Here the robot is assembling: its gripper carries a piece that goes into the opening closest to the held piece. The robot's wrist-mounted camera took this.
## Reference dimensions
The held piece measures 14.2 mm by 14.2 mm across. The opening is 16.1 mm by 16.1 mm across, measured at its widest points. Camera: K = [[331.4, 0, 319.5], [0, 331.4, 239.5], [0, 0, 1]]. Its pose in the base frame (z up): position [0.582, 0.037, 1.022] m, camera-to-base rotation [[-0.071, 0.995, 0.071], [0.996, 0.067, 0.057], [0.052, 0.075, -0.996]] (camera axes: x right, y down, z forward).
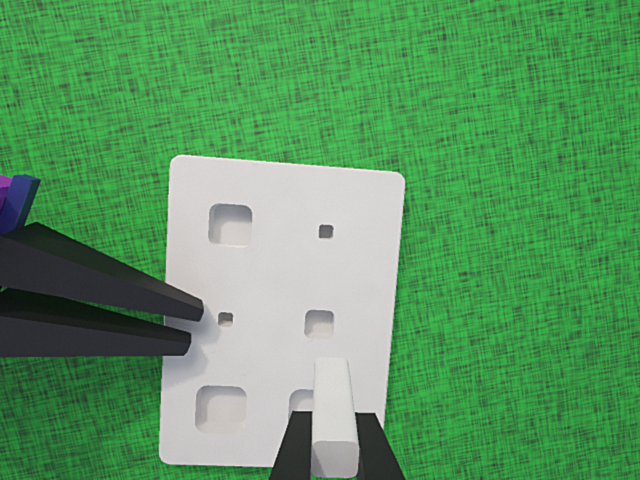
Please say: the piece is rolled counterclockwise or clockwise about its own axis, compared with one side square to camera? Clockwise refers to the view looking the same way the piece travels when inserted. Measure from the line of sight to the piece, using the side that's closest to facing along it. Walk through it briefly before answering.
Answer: Across its tip, its midline runs from (314, 371) to (348, 372)
Square to the camera, that would run from (314, 373) to (348, 371)
So it's rolled about 4° clockwise
Answer: clockwise

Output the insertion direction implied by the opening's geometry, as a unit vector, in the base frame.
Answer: [0.00, 0.00, -1.00]

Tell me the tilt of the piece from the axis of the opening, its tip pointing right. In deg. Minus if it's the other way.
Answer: 5

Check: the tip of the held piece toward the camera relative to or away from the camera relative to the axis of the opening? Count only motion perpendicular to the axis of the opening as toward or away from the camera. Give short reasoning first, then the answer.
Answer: Tip at (331, 372), opening at (319, 324)
Gap along the axis ≈ 43.8 mm
Pushed straight in, it lands at (324, 334)
Its miss has a component of 10.7 px away from the camera
Scale that way ≈ 1.79 px/mm
Offset = 10.7 / 1.79 = 6.0 mm
Answer: away

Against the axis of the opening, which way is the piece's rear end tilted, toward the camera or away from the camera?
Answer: away

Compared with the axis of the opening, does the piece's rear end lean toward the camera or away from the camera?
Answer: away

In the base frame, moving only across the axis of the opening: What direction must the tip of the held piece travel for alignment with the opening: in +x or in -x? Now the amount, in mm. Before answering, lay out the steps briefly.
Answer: Move right ≈ -1.7 mm, along [-0.23, 0.97, 0.00]
Move away from the camera ≈ -6.0 mm, along [0.97, 0.23, 0.00]
x: -1.7 × -0.23 + -6.0 × 0.97 = -5.4 mm
Answer: -x, 5.4 mm

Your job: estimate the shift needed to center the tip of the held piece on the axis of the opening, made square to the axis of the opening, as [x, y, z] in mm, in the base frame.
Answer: [-5.5, -3.1, 0.0]

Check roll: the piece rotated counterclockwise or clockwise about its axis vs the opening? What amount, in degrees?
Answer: counterclockwise, 3°
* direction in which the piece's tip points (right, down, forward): [0.00, -0.28, 0.96]
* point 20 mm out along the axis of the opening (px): (321, 338)
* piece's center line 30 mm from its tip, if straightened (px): (339, 416)
